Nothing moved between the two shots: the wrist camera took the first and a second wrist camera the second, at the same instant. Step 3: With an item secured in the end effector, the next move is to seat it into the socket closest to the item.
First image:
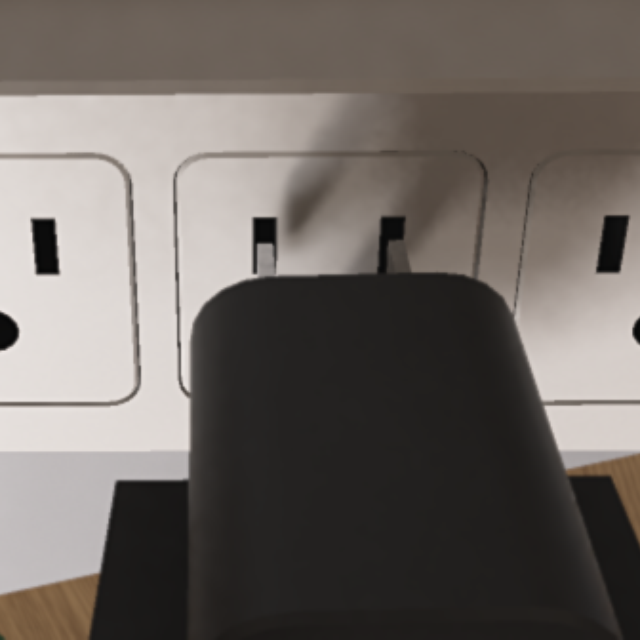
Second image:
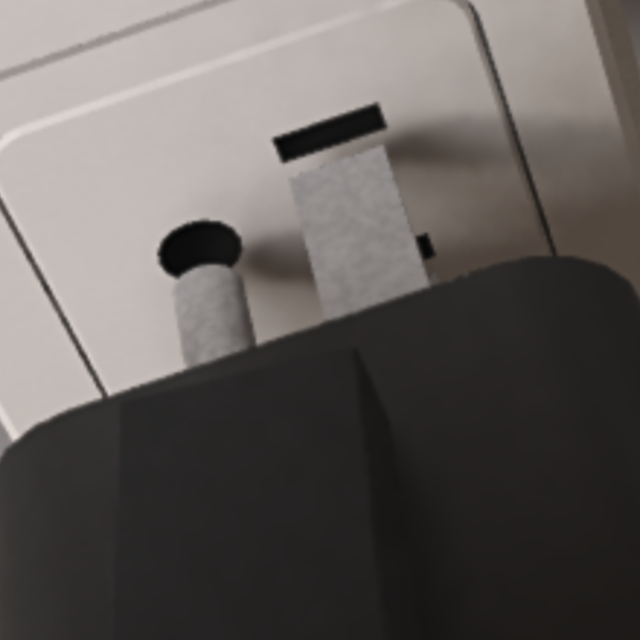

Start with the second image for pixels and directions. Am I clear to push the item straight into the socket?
Yes. It's lined up and straight, so slide it straight in.
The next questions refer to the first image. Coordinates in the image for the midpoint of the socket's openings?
[326, 285]
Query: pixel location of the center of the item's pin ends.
[328, 305]
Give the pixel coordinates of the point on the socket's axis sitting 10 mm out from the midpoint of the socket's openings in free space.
[335, 359]
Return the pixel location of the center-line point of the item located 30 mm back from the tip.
[368, 584]
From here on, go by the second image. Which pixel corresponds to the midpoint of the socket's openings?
[283, 223]
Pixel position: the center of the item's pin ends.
[291, 255]
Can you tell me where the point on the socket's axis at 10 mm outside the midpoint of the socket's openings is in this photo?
[313, 344]
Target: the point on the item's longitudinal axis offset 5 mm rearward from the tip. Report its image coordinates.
[306, 317]
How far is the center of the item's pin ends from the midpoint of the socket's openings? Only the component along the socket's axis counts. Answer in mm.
3 mm
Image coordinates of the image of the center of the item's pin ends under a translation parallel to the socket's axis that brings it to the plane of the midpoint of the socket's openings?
[283, 223]
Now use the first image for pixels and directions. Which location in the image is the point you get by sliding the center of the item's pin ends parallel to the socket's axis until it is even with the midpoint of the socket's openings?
[326, 285]
